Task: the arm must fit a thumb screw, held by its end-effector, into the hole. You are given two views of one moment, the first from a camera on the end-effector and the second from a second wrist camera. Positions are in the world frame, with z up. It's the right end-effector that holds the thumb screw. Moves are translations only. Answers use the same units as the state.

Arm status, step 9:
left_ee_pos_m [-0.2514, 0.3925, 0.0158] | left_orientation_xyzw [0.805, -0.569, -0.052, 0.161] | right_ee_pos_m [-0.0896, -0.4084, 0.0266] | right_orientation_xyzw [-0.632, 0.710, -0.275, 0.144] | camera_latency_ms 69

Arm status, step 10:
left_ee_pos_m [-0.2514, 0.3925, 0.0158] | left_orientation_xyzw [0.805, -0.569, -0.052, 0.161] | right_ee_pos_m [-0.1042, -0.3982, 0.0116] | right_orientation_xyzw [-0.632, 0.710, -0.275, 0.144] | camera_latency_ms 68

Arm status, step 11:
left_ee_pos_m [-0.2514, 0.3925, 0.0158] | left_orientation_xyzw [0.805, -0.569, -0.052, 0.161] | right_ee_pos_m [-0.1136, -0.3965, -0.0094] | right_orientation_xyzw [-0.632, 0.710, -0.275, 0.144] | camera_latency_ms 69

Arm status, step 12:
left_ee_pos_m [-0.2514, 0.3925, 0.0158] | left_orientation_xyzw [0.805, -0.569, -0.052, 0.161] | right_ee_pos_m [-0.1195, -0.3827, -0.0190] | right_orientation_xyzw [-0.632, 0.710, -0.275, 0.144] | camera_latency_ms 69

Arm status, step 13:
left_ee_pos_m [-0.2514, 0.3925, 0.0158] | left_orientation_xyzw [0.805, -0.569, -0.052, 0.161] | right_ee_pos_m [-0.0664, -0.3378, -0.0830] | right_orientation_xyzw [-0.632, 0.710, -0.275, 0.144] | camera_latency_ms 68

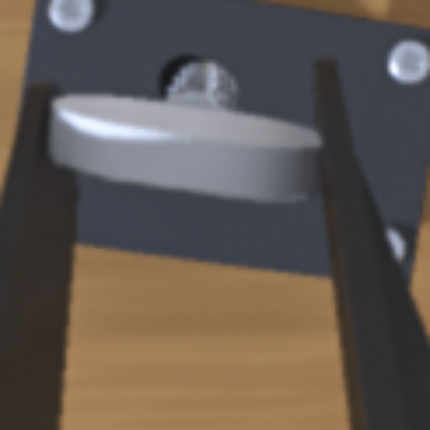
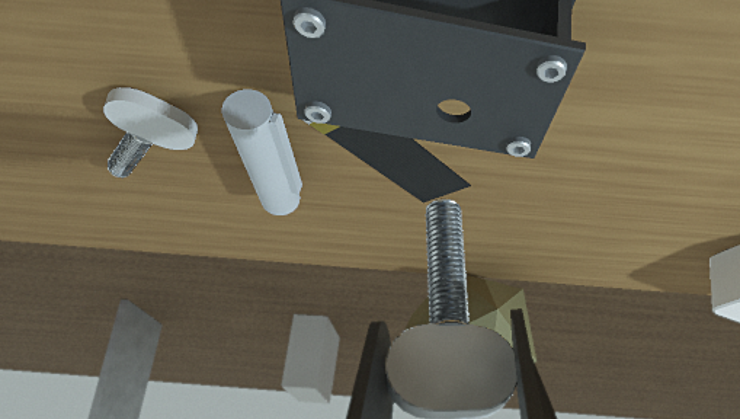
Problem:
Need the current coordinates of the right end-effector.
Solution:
[-0.0664, -0.3378, -0.0830]
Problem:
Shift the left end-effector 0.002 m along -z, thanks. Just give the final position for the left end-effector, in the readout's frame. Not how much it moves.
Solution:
[-0.2514, 0.3925, 0.0138]
